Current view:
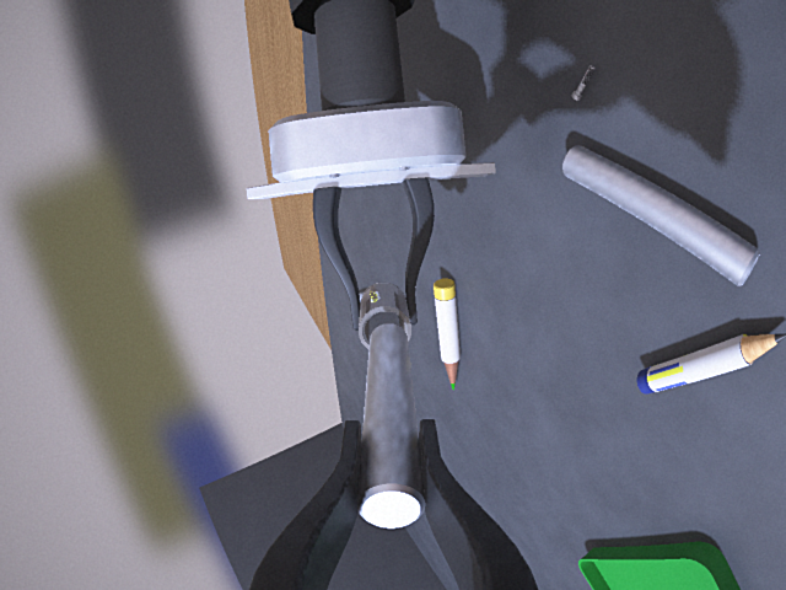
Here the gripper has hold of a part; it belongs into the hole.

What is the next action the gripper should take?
Shift the part 1.5 mm to the left and 1.3 mm further from the camera. Then slide it straight in.
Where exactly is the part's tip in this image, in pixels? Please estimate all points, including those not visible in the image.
(388, 339)
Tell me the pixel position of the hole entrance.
(385, 331)
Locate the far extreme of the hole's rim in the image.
(386, 349)
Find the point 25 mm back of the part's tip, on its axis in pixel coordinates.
(389, 366)
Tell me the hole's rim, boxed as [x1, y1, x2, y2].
[364, 312, 405, 349]
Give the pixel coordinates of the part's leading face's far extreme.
(389, 353)
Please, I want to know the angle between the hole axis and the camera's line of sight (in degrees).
25
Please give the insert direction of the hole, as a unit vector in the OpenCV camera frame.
[-0.04, -0.34, 0.94]
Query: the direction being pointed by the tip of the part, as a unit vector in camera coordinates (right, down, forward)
[-0.01, -0.34, 0.94]
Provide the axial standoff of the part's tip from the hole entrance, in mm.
12.4
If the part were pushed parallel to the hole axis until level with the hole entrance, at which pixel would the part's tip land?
(388, 328)
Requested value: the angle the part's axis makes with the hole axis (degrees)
1
